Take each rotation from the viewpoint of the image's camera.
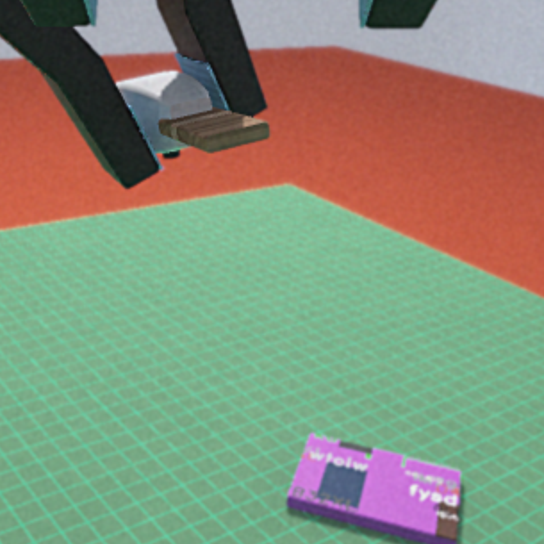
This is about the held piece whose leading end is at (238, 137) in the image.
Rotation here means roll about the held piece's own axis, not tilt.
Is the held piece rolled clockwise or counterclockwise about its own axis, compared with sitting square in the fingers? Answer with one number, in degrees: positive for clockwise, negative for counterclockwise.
17
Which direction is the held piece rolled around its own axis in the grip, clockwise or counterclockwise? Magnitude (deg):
Clockwise, 17 deg
